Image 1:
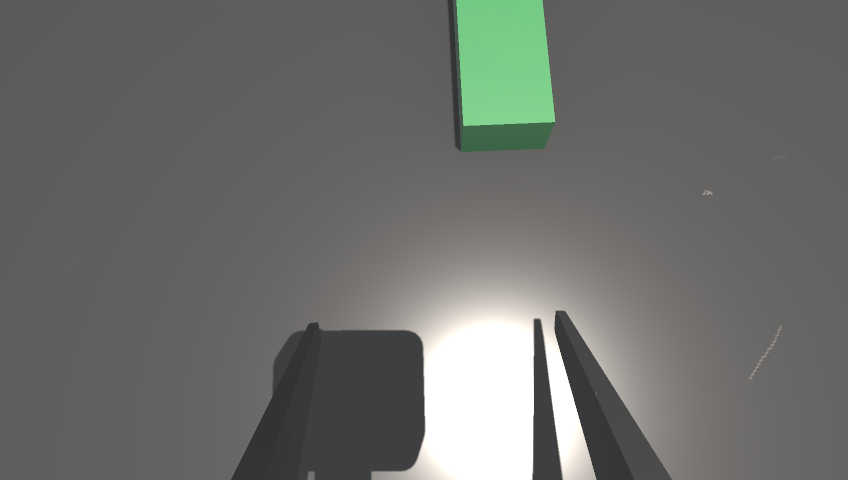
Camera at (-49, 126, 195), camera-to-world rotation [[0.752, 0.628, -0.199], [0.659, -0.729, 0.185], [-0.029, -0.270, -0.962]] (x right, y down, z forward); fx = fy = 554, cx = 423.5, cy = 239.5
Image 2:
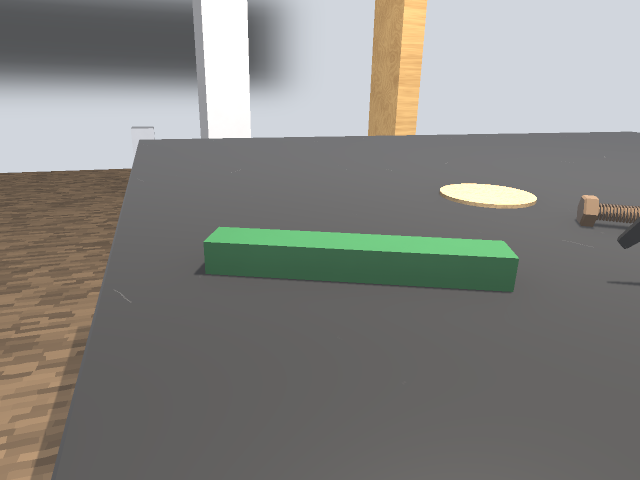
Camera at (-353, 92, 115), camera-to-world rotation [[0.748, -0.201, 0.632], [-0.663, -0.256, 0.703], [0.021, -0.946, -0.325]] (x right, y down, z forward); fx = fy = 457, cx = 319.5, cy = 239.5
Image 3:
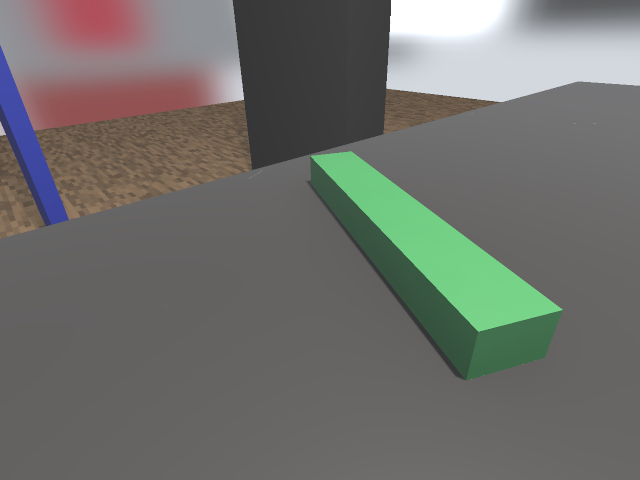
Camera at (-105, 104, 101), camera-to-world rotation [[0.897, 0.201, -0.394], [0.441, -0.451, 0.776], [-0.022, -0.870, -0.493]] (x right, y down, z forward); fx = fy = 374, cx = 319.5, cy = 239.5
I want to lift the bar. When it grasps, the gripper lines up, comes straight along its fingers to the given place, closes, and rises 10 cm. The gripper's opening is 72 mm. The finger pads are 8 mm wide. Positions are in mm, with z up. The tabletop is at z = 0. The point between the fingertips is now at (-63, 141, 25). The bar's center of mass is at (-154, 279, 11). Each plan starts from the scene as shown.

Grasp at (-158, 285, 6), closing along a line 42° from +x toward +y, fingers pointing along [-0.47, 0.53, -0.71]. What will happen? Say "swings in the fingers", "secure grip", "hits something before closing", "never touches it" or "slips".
secure grip

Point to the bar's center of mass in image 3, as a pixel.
(386, 221)

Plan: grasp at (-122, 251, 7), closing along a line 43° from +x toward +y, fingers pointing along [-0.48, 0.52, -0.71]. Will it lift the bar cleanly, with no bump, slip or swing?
Yes

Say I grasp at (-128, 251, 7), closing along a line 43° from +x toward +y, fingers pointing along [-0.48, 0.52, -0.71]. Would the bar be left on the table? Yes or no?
No

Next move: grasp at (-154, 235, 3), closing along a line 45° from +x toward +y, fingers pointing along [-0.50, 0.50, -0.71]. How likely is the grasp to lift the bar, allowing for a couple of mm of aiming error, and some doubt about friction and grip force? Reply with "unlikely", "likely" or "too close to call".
unlikely

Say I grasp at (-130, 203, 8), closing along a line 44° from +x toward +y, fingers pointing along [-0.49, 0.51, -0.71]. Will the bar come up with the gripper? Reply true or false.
false
